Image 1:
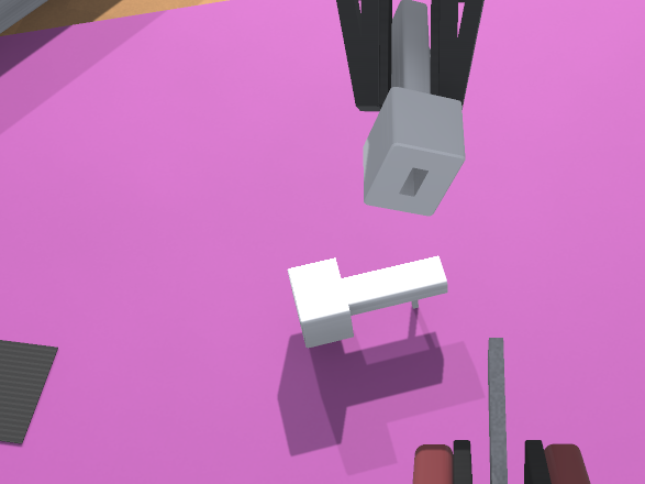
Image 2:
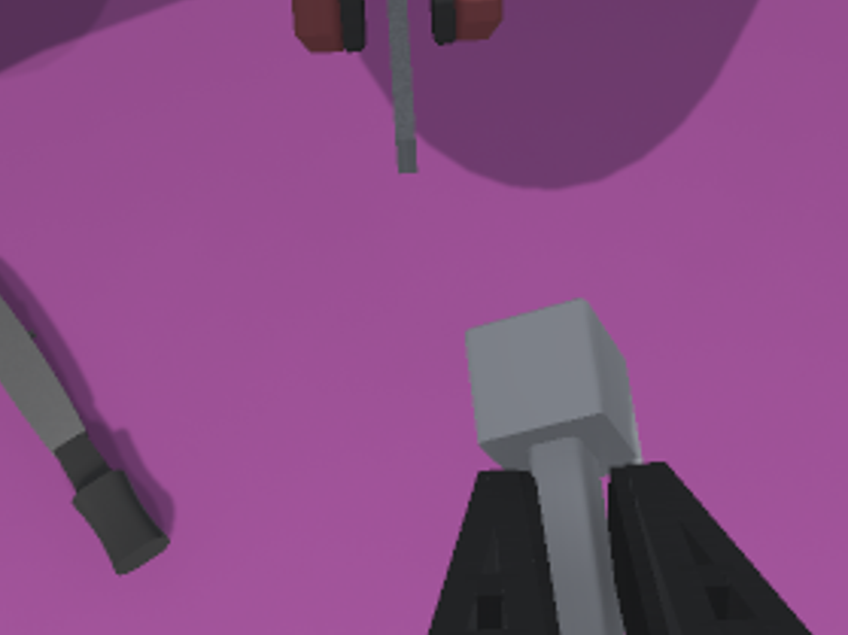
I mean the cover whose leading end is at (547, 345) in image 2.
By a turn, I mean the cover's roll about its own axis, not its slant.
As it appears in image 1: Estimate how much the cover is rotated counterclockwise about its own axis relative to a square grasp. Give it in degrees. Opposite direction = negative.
-20

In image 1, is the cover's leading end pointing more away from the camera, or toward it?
Toward

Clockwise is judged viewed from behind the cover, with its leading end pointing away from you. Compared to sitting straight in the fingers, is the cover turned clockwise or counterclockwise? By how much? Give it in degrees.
Counterclockwise, 20 degrees

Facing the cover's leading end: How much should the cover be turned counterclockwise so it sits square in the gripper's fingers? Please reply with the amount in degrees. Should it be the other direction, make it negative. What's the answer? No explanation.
20
